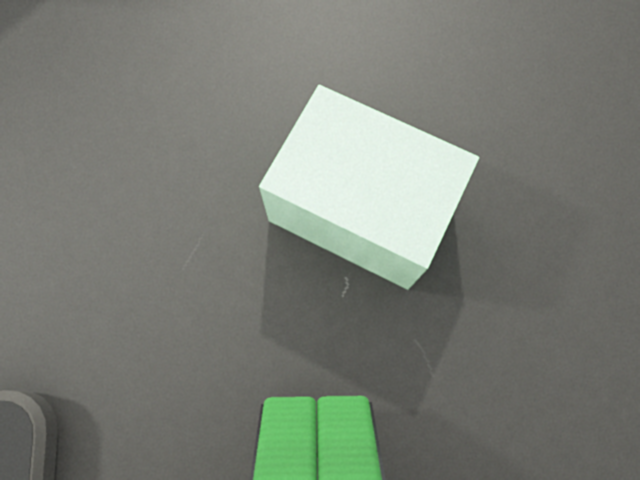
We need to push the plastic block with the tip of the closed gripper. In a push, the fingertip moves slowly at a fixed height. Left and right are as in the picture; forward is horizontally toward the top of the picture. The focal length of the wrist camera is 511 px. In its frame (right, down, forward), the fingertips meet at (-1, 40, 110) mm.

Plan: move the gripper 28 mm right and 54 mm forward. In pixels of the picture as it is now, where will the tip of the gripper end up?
(432, 188)

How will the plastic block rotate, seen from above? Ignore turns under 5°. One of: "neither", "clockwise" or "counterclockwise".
counterclockwise
